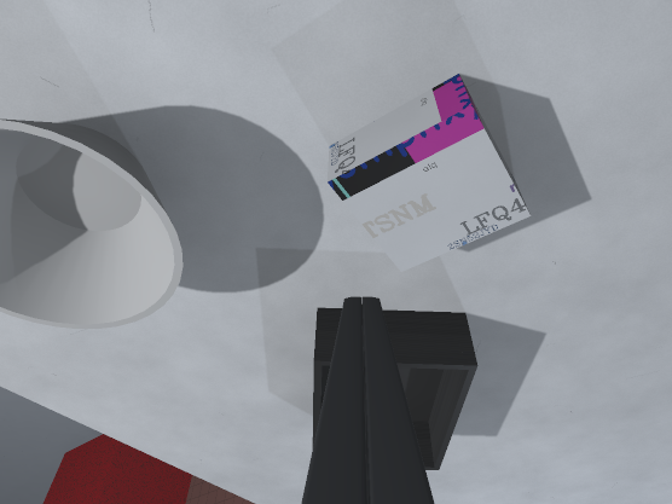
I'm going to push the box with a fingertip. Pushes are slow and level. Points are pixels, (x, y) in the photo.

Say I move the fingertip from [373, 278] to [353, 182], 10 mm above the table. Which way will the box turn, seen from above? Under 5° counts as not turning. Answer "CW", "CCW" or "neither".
CW
